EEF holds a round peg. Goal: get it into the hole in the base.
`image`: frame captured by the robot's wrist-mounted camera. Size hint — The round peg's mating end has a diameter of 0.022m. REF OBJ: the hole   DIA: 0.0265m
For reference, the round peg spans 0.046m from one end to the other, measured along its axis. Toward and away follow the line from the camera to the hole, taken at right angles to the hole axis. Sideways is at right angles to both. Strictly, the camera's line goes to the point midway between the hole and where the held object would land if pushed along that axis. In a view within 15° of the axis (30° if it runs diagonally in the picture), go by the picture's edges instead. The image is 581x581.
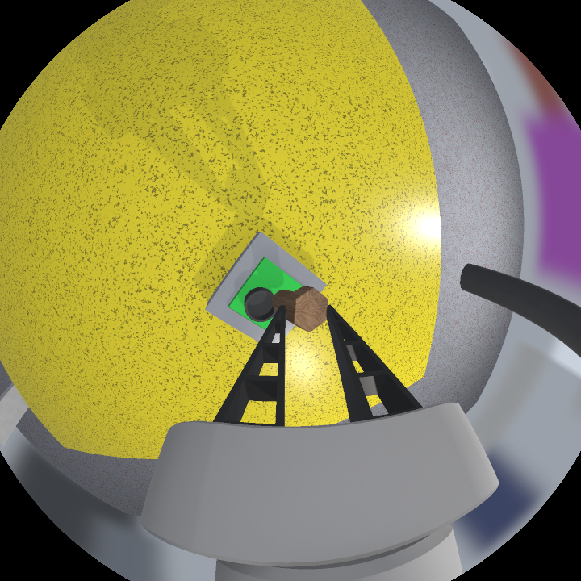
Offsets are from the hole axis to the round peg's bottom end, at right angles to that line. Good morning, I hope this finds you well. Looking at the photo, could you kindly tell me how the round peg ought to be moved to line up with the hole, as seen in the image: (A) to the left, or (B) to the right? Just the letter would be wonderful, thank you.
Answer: A

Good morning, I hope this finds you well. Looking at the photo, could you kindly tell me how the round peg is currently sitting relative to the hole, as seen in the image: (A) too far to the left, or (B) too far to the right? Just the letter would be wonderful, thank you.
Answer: B

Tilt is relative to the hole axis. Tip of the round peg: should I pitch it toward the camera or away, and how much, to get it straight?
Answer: Toward, 3°

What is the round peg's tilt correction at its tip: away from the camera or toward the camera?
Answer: The tip needs 3° toward the camera.

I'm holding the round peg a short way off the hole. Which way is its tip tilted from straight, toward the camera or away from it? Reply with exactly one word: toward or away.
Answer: away

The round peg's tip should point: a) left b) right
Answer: b

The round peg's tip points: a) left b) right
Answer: a

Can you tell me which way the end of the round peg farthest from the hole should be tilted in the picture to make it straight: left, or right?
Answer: Left
